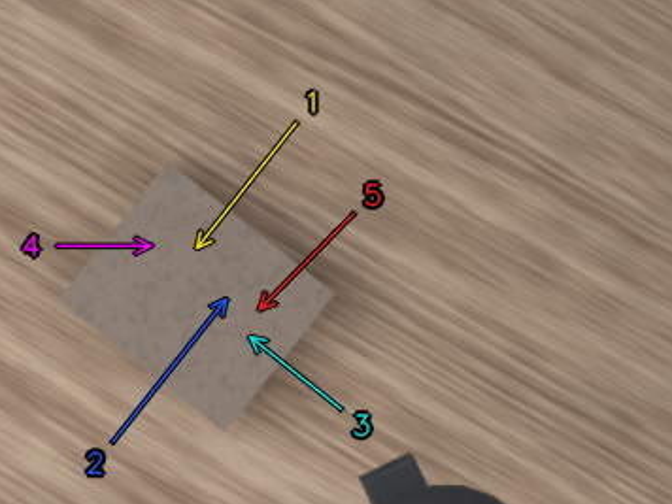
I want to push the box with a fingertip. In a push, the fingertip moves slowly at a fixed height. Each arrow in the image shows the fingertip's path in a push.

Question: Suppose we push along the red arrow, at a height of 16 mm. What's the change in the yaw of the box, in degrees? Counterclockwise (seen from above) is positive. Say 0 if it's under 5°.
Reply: -23
